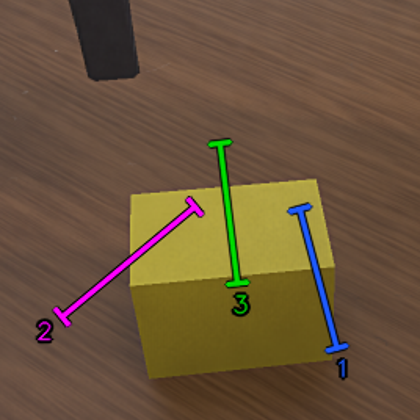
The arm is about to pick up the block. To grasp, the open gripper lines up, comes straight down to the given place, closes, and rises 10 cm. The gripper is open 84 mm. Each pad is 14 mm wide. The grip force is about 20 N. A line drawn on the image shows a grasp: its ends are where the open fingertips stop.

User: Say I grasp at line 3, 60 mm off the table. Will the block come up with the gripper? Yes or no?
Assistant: No
